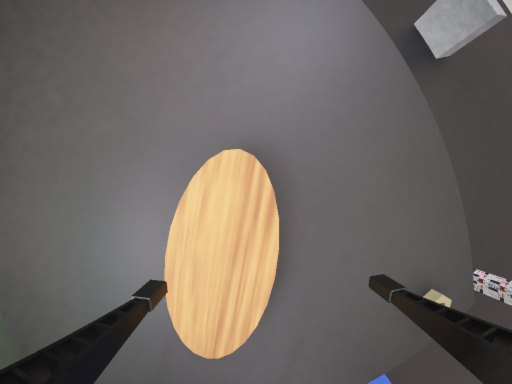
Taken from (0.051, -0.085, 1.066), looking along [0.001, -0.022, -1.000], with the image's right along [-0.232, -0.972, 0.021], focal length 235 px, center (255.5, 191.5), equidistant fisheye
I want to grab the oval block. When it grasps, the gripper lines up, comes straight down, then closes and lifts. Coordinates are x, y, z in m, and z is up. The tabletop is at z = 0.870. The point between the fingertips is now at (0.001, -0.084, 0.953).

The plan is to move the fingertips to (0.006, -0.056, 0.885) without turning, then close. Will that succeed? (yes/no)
yes

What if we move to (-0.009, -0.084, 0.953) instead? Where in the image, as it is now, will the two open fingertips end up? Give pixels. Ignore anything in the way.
(173, 302) and (369, 296)

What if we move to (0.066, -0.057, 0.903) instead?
(137, 182) and (284, 181)

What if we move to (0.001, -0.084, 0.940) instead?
(174, 278) and (359, 274)

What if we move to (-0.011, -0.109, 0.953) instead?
(218, 299) and (405, 284)
